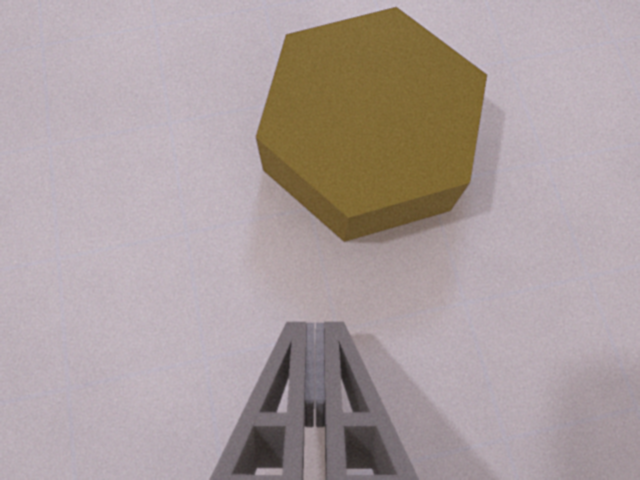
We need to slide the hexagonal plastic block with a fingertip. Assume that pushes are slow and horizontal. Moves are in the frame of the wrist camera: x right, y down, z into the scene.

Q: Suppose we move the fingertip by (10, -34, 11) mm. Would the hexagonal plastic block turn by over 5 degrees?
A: No

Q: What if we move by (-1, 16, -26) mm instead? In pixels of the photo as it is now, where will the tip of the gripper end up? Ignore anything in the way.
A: (308, 471)

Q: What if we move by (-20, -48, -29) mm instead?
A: (167, 29)

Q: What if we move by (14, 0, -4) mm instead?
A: (388, 338)
